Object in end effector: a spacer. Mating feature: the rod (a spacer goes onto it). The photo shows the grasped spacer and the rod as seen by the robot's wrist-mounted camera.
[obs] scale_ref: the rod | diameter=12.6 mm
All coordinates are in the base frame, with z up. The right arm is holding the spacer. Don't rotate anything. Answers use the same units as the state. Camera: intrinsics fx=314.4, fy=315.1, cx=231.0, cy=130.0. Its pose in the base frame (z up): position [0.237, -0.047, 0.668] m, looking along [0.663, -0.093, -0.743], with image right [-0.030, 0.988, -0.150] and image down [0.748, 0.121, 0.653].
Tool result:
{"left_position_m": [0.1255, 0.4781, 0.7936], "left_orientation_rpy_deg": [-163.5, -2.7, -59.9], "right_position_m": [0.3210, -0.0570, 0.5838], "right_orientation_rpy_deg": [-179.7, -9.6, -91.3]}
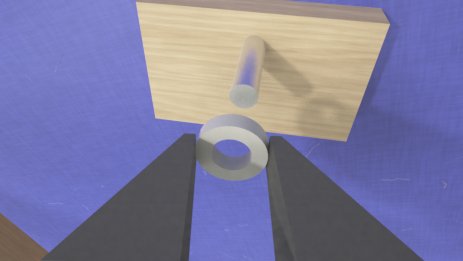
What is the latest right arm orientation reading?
[-179.7, -9.6, -91.3]

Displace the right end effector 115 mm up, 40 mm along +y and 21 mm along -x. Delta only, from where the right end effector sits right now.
[-0.0210, 0.0400, 0.1150]

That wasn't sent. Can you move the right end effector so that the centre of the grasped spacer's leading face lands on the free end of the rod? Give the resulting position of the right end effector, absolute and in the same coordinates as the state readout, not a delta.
[0.3162, -0.0561, 0.5599]
